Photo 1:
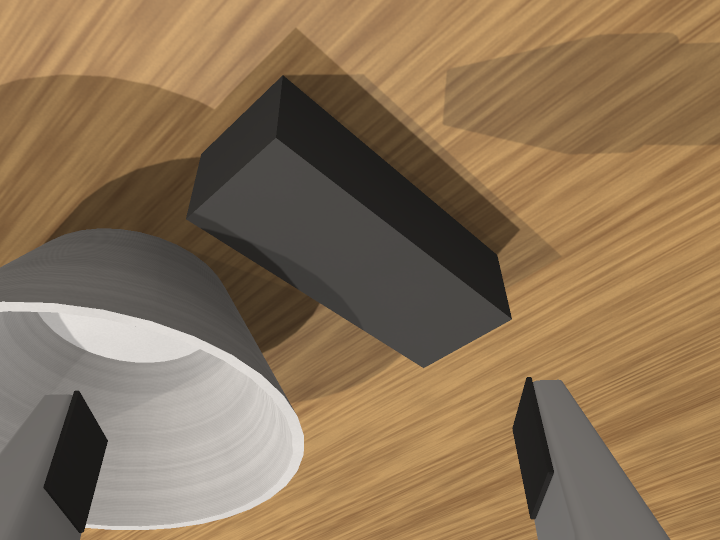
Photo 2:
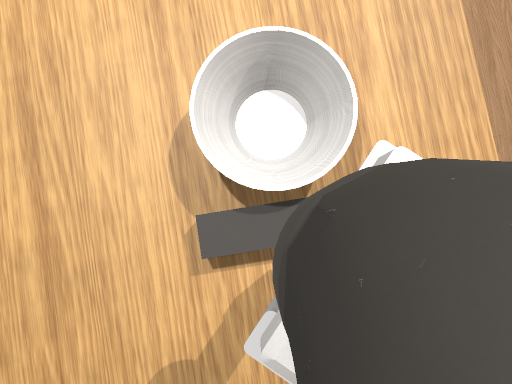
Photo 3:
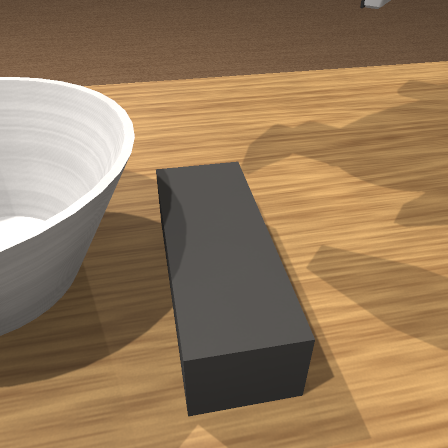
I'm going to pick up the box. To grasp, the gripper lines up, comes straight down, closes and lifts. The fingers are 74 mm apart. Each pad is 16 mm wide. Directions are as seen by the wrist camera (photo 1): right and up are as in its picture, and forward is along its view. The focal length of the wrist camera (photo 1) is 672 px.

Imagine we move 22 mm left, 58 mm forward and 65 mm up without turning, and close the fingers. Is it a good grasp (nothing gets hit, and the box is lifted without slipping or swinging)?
No.

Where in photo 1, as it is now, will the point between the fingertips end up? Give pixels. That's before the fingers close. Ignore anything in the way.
[240, 115]

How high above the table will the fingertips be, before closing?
14 mm
